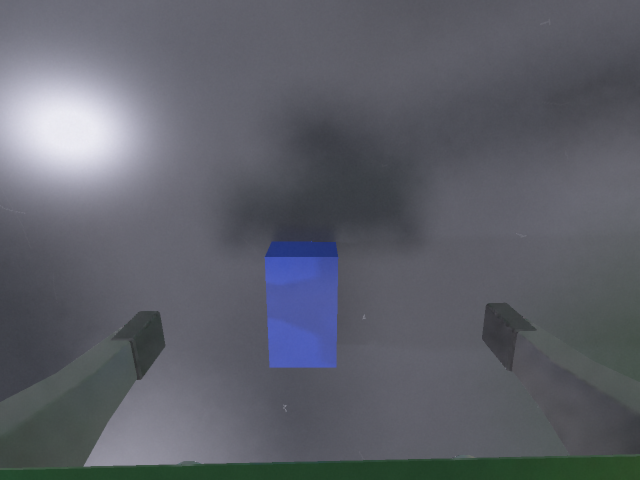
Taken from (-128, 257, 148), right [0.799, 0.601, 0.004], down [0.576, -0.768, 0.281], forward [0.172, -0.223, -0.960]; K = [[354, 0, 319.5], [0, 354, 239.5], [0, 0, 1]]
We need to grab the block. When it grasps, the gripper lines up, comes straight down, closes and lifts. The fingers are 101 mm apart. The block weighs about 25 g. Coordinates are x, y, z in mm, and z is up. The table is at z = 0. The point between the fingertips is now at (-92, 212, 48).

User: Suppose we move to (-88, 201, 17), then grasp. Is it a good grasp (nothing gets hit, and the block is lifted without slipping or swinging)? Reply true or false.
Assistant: true

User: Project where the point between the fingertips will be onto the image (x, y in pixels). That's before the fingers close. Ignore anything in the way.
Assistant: (313, 311)

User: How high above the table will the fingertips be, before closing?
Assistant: 17 mm
